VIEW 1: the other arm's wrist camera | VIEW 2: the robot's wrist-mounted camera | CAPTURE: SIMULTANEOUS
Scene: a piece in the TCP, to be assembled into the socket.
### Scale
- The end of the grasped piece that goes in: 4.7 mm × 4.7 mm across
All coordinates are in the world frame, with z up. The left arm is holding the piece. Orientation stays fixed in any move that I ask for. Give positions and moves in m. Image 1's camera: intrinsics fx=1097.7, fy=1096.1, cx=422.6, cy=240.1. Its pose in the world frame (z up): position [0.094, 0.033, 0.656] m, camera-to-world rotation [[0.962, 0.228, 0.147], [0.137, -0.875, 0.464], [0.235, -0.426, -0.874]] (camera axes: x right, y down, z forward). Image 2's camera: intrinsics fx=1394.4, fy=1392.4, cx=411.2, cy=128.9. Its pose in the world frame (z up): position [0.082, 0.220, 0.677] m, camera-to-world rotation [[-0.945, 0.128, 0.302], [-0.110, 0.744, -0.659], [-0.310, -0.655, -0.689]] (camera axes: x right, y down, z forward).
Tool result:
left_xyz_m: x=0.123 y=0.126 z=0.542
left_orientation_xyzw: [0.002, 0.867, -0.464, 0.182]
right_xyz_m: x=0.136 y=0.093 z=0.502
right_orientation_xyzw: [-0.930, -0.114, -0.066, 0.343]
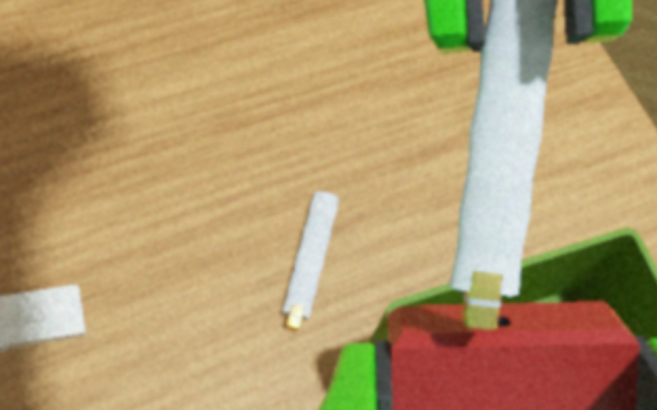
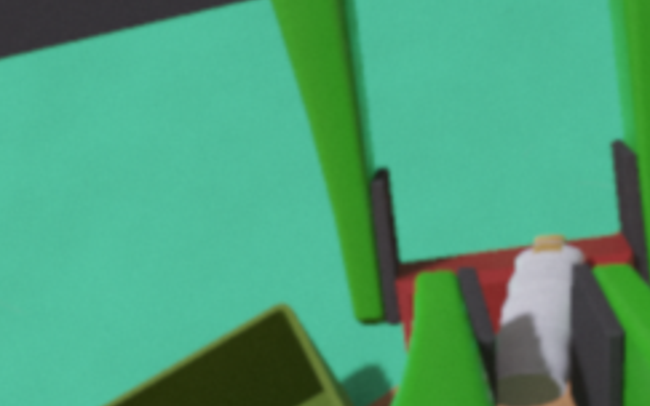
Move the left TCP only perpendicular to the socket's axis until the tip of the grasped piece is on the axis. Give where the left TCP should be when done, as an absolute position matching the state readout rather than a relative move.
x=0.126 y=0.133 z=0.535
